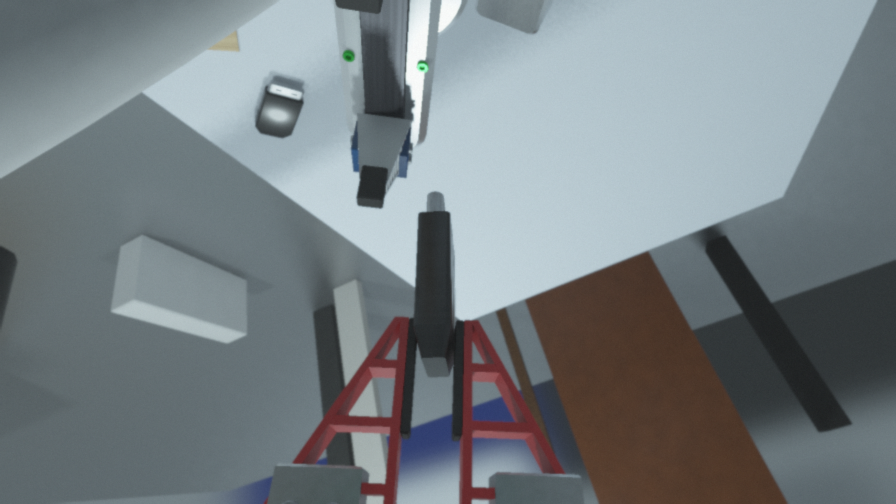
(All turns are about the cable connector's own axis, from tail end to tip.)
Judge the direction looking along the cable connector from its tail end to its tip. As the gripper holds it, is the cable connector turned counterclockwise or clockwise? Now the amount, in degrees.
Counterclockwise, 6°
